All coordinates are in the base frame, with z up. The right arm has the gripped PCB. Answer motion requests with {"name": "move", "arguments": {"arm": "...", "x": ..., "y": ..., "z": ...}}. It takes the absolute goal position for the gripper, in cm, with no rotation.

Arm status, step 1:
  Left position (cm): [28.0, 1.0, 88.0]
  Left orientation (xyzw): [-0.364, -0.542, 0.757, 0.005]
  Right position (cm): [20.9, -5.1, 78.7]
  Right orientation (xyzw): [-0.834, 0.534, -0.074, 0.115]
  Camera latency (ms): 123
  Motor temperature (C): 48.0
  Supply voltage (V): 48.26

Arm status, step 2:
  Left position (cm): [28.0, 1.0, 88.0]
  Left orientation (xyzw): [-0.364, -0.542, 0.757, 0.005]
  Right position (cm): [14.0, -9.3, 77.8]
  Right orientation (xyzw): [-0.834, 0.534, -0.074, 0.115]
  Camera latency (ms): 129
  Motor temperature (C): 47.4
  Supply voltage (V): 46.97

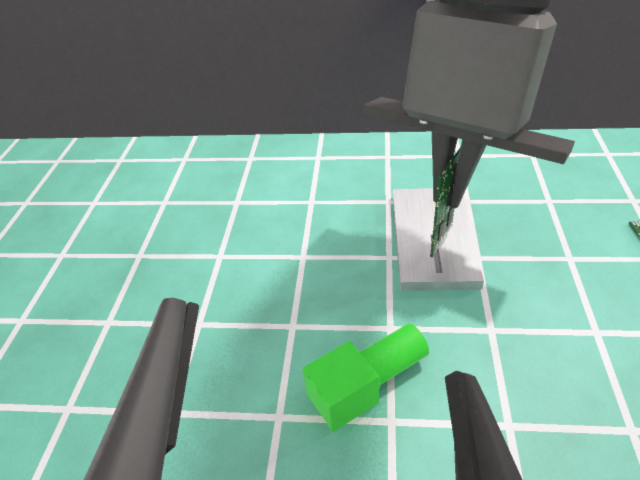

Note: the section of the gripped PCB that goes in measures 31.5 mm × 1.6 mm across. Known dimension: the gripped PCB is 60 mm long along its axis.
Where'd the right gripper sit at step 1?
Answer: [20.9, -5.1, 78.7]

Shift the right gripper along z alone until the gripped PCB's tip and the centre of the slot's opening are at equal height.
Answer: {"name": "move", "arguments": {"arm": "right", "x": 14.0, "y": -9.3, "z": 77.2}}

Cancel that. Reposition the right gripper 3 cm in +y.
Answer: {"name": "move", "arguments": {"arm": "right", "x": 14.0, "y": -6.3, "z": 77.8}}

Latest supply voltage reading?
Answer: 46.97 V
